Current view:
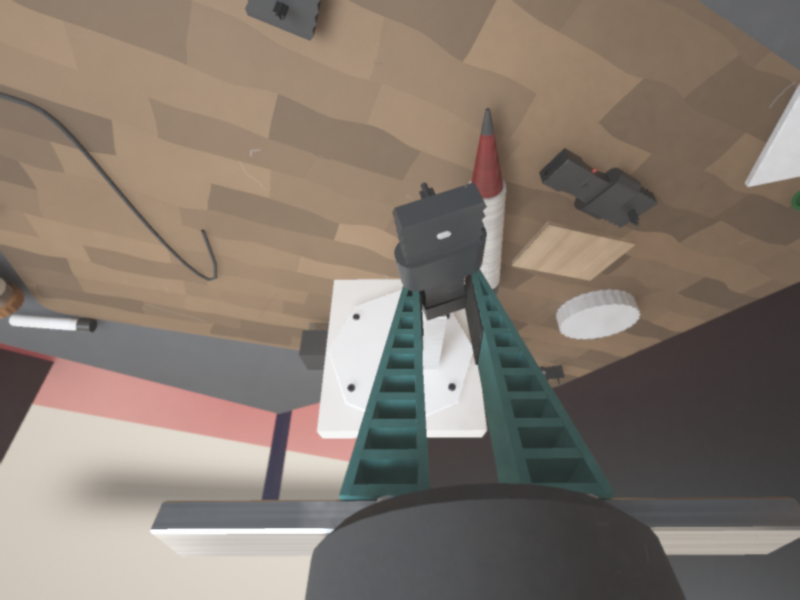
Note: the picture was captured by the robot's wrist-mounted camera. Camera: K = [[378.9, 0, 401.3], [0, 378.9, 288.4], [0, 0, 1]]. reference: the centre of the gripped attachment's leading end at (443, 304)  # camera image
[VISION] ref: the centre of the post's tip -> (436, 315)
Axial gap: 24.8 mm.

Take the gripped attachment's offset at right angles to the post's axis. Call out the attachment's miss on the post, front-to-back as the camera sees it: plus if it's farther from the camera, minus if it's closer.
-9 mm
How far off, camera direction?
9 mm too close to the camera.
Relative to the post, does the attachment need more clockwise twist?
Yes.
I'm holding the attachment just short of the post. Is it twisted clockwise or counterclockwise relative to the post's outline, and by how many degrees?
Counterclockwise, 16 degrees.
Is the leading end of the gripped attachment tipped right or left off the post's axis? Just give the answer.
Right
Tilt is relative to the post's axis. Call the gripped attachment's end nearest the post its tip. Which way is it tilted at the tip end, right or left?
right
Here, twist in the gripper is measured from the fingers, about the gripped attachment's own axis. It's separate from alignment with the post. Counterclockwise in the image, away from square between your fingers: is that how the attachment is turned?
Yes
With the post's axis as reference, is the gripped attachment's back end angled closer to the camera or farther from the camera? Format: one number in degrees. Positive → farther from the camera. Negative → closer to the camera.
-9
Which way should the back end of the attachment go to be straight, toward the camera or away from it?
Away from the camera, by 9°.
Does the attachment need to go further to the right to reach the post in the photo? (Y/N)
N
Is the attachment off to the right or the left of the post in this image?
The right
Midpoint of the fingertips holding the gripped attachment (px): (441, 281)
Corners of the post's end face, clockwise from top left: (427, 314), (445, 314), (445, 316), (427, 316)
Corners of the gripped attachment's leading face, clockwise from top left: (419, 301), (458, 288), (466, 308), (426, 321)
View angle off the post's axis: 29°
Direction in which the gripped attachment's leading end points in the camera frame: [0.11, 0.42, 0.90]
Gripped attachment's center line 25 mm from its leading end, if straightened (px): (448, 266)
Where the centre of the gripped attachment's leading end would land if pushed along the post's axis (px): (438, 333)
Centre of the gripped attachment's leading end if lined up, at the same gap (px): (440, 285)
